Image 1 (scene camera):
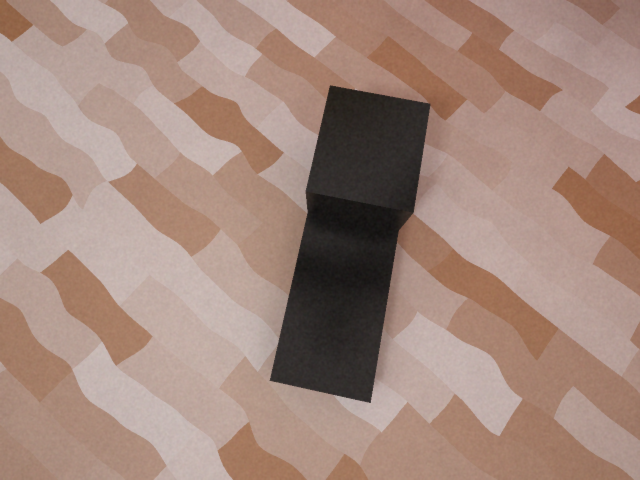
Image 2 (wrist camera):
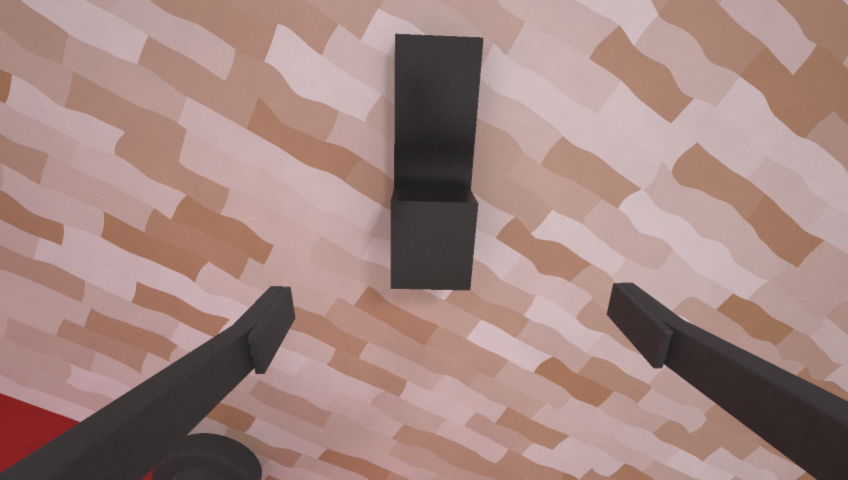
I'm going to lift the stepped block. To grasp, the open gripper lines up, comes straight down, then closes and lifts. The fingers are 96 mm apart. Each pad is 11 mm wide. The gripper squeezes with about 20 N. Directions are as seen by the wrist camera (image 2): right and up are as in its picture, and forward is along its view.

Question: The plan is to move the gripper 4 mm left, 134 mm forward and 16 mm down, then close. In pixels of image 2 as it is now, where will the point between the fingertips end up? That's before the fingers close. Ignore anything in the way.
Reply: (430, 291)

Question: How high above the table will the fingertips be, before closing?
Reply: 29 mm

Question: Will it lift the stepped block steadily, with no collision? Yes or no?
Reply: No

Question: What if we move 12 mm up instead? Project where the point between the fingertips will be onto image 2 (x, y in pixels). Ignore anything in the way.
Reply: (452, 261)

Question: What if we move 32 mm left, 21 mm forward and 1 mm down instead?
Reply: (360, 292)

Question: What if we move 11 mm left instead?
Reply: (415, 302)

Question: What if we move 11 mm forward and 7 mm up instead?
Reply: (449, 274)
